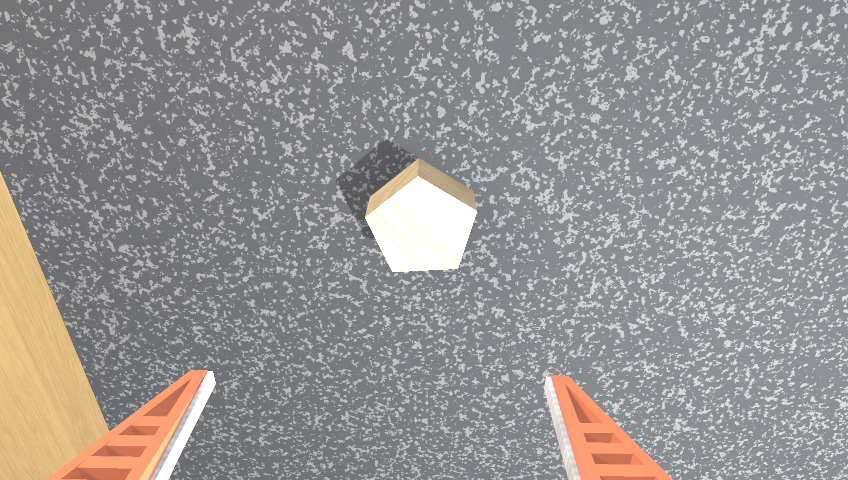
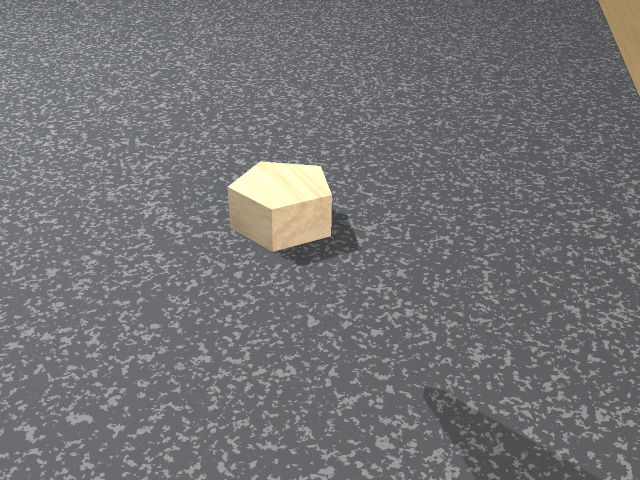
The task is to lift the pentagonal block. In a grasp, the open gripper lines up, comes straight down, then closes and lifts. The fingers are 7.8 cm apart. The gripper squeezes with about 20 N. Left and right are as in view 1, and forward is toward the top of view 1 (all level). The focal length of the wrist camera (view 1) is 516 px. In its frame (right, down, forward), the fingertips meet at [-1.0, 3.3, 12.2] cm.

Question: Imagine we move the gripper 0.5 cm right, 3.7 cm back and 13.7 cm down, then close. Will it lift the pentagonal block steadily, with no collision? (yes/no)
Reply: yes
